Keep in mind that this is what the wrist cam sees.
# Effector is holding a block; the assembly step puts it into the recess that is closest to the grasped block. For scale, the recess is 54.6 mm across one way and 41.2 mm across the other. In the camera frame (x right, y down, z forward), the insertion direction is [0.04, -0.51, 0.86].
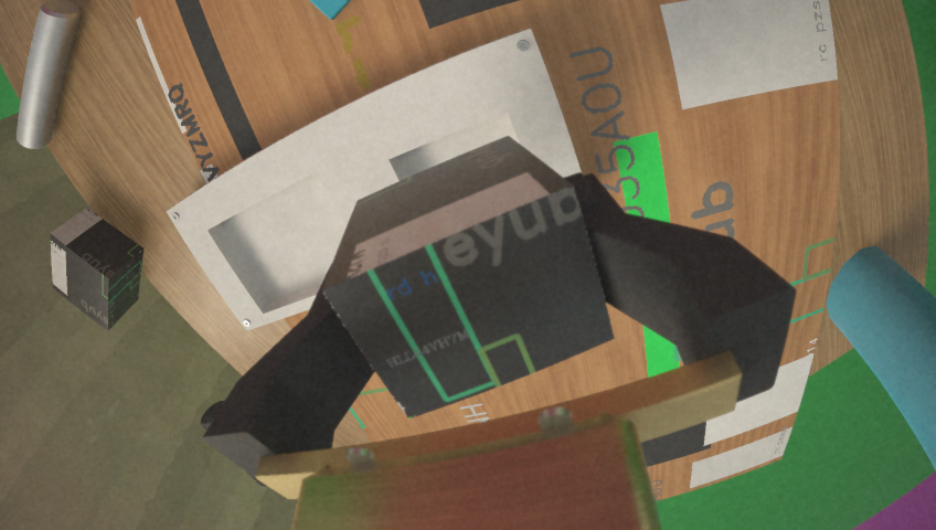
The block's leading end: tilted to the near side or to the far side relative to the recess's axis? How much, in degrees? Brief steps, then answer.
Leading end at (455, 220)
50 mm back along its center line: (474, 293)
If it were straight, that would be at (441, 308)
The difference has a component of 18.0 px to the near side
At about 3.47 px/mm, that's 18.0 / 3.47 = 5.2 mm
Its rear end leans asin(5.2 / 50) = 6° that way, so its leading end points to the far side
Final answer: Far side, 6 degrees

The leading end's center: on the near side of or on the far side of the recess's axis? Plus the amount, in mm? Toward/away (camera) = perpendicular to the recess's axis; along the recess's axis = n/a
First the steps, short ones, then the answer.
Leading end at (455, 220), recess at (465, 178)
Gap along the axis ≈ 45.6 mm
Pushed straight in, it lands at (462, 176)
Its miss has a component of 1.4 px to the near side
Scale that way ≈ 2.17 px/mm
Offset = 1.4 / 2.17 = 0.6 mm
Final answer: Near side, 0.6 mm

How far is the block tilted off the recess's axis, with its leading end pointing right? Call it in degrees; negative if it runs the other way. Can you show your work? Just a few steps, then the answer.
Leading end at (455, 220)
50 mm back along its center line: (474, 293)
If it were straight, that would be at (441, 308)
The difference has a component of 30.3 px right
At about 4.26 px/mm, that's 30.3 / 4.26 = 7.1 mm
Its rear end leans asin(7.1 / 50) = 8° that way, so its leading end points left
Final answer: -8
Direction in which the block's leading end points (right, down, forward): [-0.12, -0.43, 0.90]
